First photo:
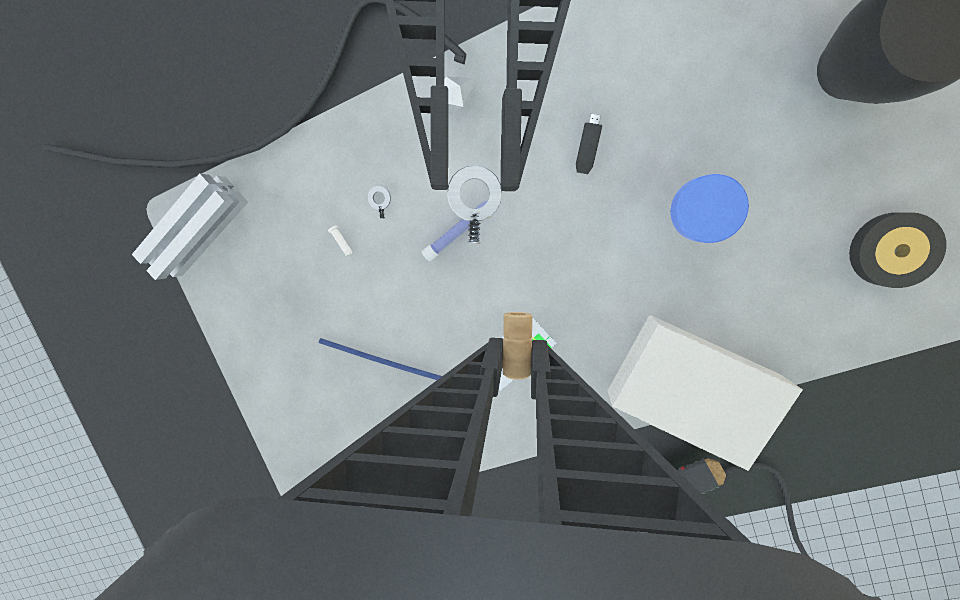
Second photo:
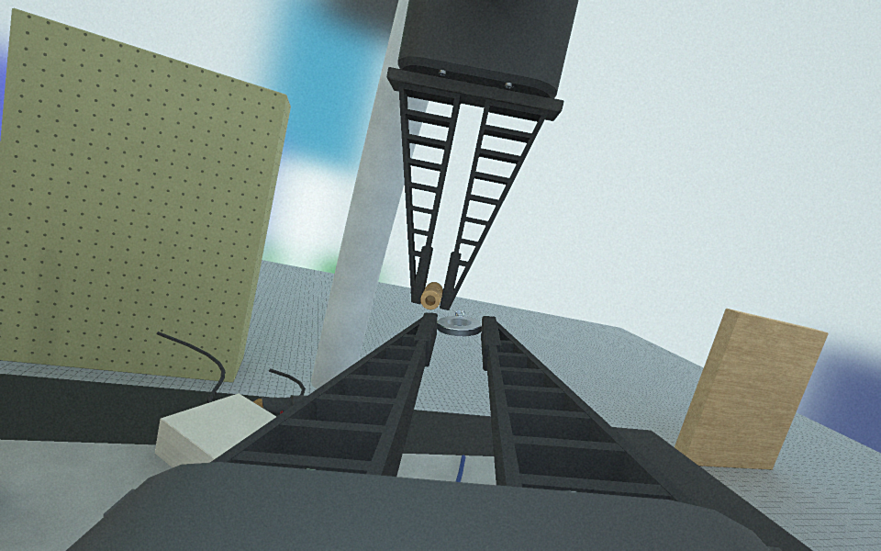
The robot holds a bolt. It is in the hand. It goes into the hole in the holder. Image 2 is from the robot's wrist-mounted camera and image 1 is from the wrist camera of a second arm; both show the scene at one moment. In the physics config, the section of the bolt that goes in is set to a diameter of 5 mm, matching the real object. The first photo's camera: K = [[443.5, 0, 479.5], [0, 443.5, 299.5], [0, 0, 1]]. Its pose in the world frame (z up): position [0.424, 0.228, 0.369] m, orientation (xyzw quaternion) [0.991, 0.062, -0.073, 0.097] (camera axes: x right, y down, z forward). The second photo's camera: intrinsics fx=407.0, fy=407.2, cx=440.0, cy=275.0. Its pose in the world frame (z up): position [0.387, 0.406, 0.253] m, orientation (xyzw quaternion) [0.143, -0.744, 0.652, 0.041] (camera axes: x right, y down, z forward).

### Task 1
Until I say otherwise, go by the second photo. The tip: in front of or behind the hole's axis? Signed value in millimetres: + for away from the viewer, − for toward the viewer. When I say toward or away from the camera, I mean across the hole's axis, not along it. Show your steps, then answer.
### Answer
The second photo: tip at (460, 314), hole at (430, 300)
The first photo: tip at (474, 243), hole at (518, 314)
Let g be the gap along the axis, d the offset away from the second photo's camera, and s the offset to the right in the second photo
s ≈ 16.4 mm
In the second photo it looks 1.0 mm out along the axis: 0.27 g + 0.95 d - 0.13 s = 1.0
In the first photo it looks 25.3 mm out along the axis: 0.99 g + 0.15 d + 0.01 s = 25.3
Solving: g = 26.0 mm, d = -4.1 mm
So: -4.1
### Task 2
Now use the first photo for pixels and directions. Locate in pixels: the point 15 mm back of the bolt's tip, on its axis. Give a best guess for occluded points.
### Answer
(474, 201)
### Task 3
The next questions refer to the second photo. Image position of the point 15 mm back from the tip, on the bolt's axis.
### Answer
(459, 323)
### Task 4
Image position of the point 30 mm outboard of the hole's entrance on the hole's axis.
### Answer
(424, 316)
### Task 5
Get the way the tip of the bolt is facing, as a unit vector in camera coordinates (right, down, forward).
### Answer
[0.07, -0.19, 0.98]
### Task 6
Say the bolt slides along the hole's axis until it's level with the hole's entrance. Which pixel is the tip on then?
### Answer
(461, 300)
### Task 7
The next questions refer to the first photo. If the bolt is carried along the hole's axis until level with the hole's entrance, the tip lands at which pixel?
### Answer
(473, 314)
